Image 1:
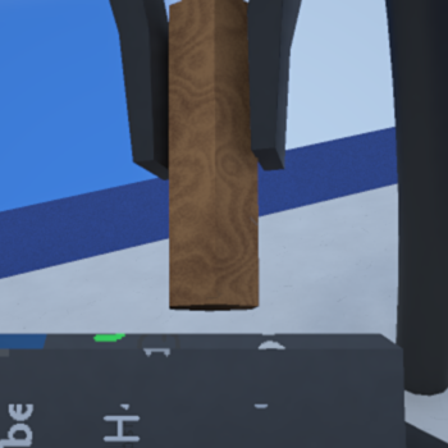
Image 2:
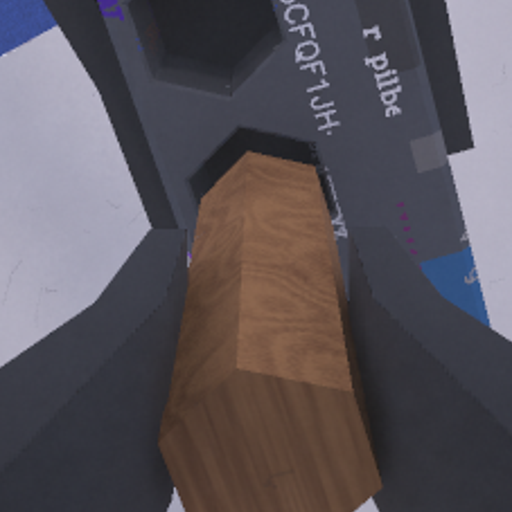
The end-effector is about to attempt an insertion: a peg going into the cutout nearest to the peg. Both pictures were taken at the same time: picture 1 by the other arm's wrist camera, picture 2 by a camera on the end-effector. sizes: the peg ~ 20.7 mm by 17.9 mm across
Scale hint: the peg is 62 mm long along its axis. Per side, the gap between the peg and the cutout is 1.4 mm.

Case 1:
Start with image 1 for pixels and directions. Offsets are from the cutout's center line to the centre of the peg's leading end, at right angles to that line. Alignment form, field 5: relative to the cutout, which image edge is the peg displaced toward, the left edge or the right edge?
Left edge
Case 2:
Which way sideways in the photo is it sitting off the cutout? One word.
left
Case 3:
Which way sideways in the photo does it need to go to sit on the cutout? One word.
right
